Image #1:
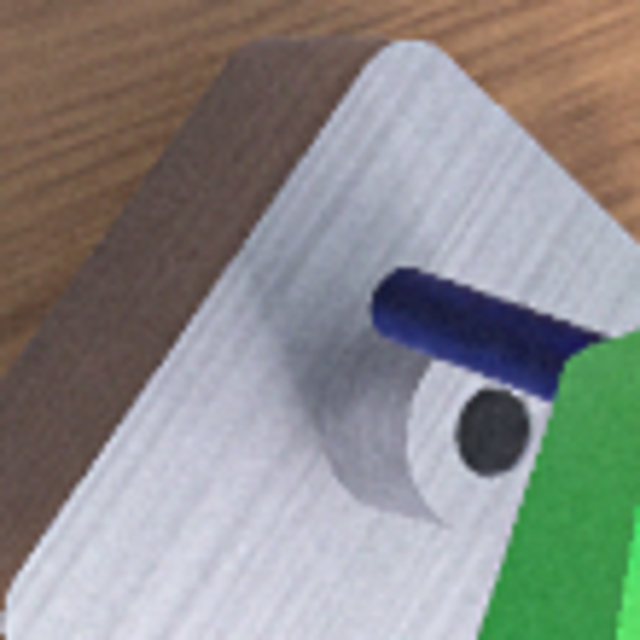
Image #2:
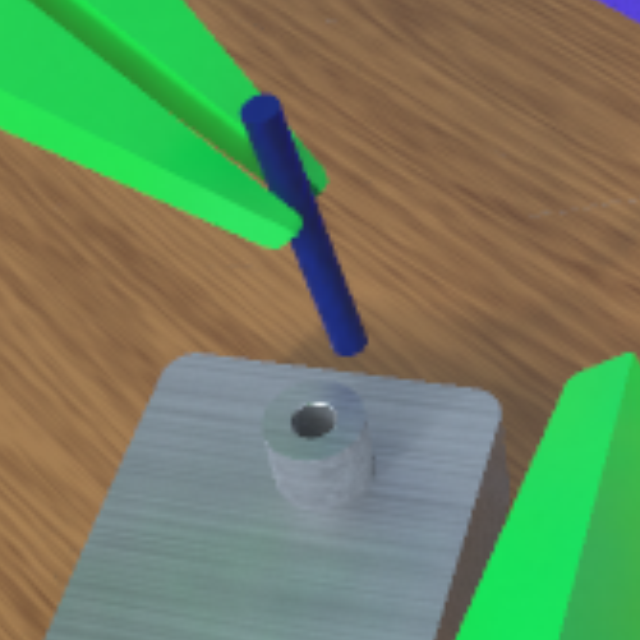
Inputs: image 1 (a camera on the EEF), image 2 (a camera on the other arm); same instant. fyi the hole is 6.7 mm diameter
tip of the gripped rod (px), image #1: (403, 304)
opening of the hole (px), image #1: (494, 431)
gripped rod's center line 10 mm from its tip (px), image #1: (484, 334)
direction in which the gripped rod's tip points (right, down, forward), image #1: [-0.64, -0.20, 0.74]
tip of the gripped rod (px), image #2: (350, 342)
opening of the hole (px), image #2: (313, 419)
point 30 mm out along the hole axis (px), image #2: (280, 274)
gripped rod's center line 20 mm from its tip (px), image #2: (315, 254)
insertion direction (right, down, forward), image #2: [-0.02, 0.65, 0.76]
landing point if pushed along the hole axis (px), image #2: (352, 352)
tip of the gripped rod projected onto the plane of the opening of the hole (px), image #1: (385, 301)

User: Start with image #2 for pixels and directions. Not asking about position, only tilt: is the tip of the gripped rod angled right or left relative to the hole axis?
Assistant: right

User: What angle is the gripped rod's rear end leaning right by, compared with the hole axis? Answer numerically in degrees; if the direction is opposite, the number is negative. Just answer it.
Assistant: -7

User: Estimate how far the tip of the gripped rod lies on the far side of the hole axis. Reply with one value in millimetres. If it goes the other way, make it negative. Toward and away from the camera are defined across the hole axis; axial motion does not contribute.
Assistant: 12

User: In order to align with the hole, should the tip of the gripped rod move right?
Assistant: no
